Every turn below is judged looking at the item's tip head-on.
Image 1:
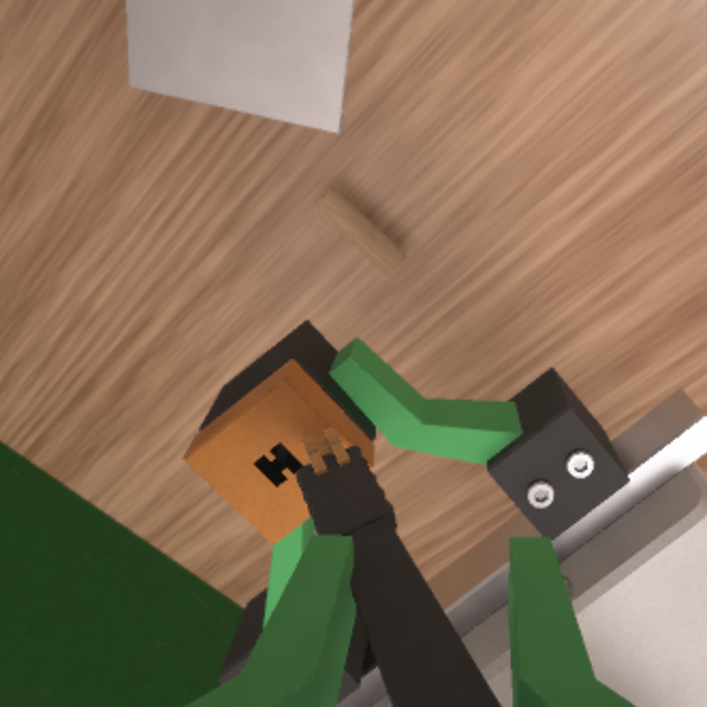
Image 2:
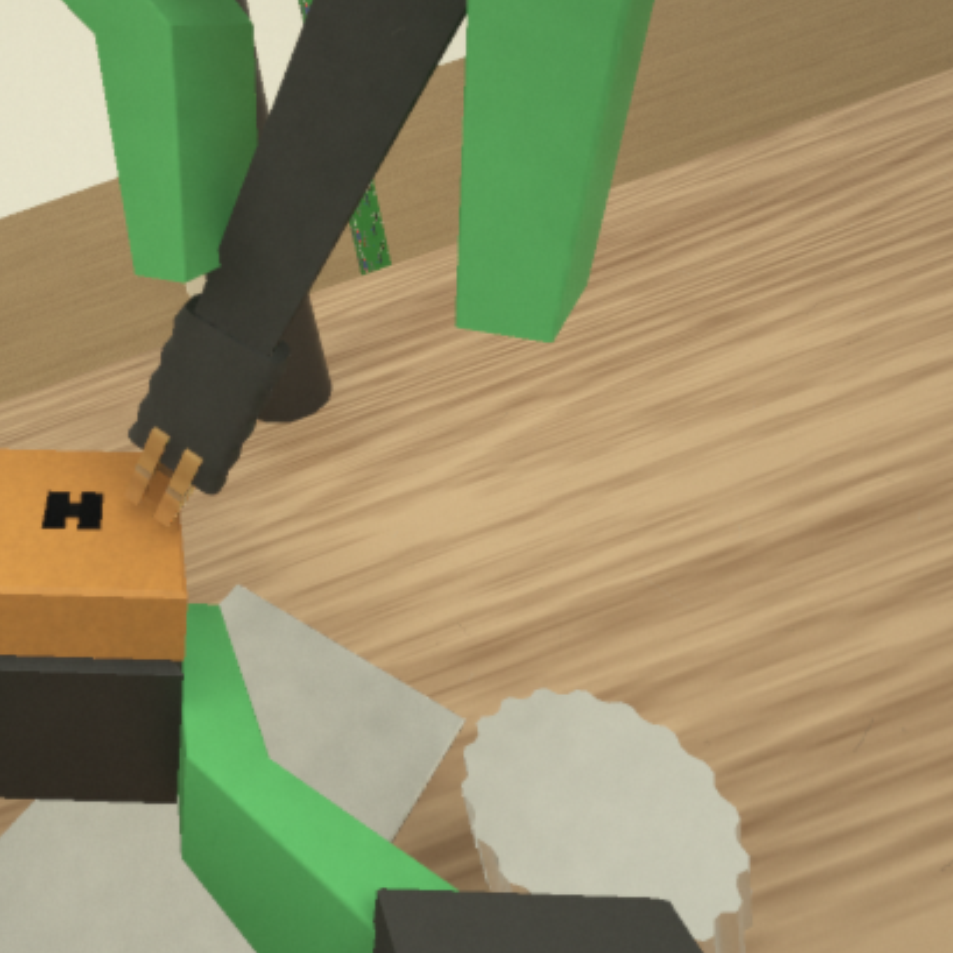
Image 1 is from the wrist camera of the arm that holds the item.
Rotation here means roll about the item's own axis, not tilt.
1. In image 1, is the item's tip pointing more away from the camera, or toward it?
Away

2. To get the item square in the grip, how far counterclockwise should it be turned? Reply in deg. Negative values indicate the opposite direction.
8
